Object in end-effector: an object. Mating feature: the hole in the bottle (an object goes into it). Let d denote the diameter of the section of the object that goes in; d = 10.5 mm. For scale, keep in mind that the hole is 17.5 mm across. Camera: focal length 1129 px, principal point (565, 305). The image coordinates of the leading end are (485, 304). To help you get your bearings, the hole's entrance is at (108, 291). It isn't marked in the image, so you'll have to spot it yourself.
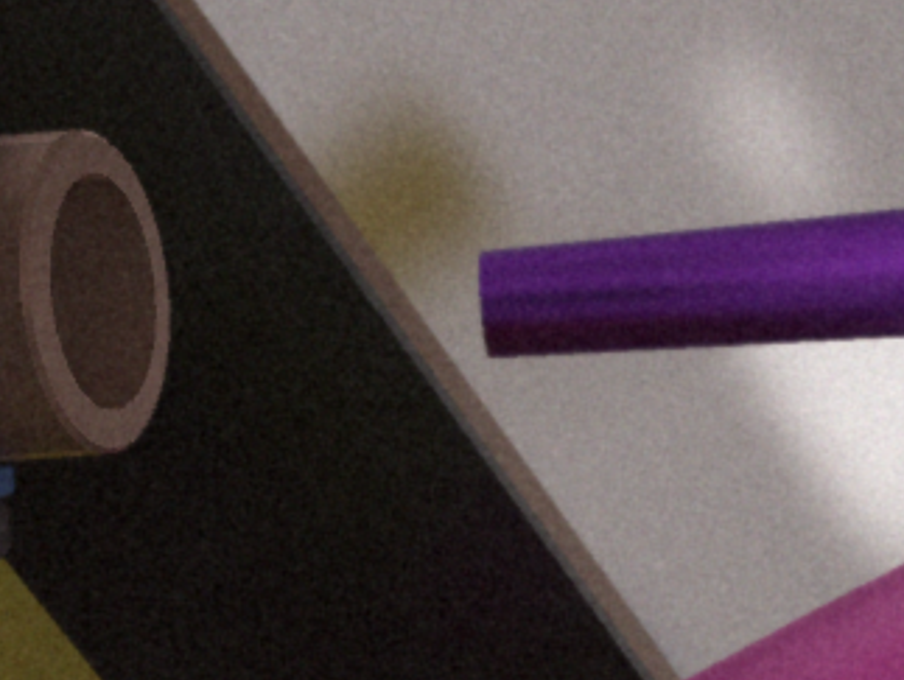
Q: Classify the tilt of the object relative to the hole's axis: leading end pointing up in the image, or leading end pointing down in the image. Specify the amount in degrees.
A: 0.0°
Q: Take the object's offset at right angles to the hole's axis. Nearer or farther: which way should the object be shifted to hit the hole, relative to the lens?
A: Nearer
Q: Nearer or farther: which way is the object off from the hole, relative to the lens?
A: Farther
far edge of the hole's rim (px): (155, 290)
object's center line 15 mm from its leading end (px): (678, 290)
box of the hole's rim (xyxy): [50, 173, 156, 409]
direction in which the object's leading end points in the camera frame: [-1.00, 0.08, 0.03]
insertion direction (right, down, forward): [-1.00, 0.07, 0.03]
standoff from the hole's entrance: 27.2 mm
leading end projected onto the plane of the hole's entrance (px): (140, 330)
